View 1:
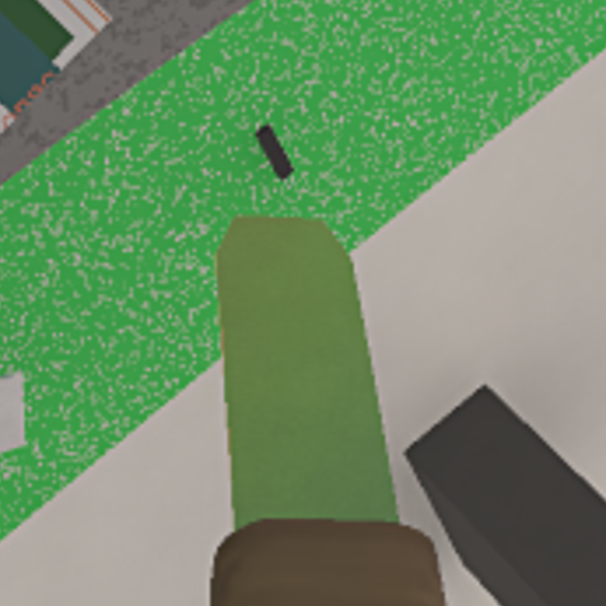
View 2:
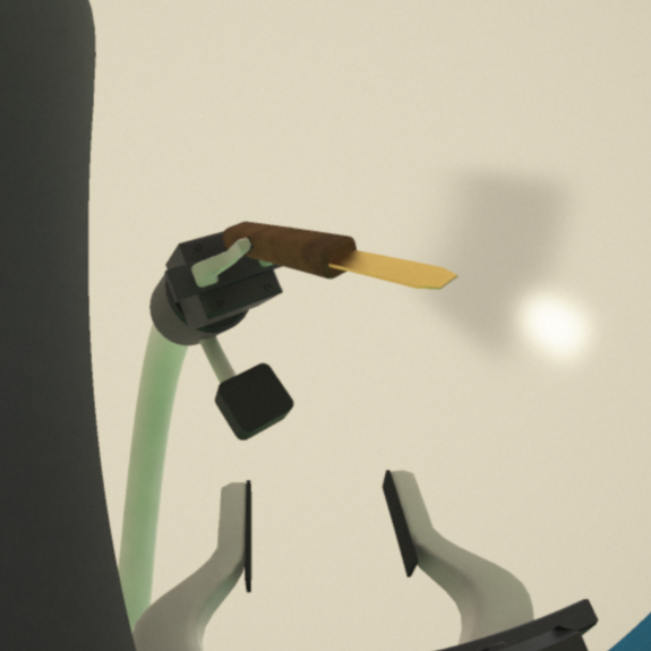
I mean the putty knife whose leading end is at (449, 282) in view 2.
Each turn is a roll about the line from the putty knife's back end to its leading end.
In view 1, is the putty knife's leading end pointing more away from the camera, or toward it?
away
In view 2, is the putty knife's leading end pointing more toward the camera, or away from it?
toward
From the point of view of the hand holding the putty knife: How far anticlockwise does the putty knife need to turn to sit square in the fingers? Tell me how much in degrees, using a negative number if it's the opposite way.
+6
